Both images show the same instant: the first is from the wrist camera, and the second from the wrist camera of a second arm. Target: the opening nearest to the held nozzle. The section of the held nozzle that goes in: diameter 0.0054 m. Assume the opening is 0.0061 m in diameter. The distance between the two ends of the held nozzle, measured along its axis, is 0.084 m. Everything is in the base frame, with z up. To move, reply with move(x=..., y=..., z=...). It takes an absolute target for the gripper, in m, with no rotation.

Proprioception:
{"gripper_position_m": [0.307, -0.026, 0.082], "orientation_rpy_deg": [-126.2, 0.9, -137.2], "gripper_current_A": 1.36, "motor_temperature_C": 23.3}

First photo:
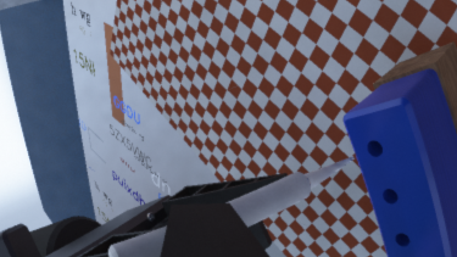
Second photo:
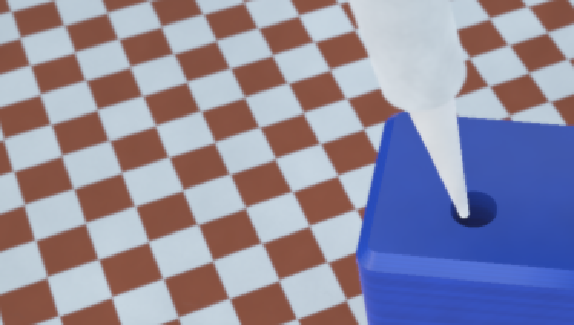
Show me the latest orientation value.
[-126.2, 0.9, -137.2]

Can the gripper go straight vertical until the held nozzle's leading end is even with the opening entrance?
move(x=0.307, y=-0.026, z=0.076)

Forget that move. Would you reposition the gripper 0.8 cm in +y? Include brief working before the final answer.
Now at [0.307, -0.026, 0.082]
Move by [0.000, 0.008, 0.000]
x: 0.307 + 0.000 = 0.307
y: -0.026 + 0.008 = -0.018
z: 0.082 + 0.000 = 0.082
So: move(x=0.307, y=-0.018, z=0.082)
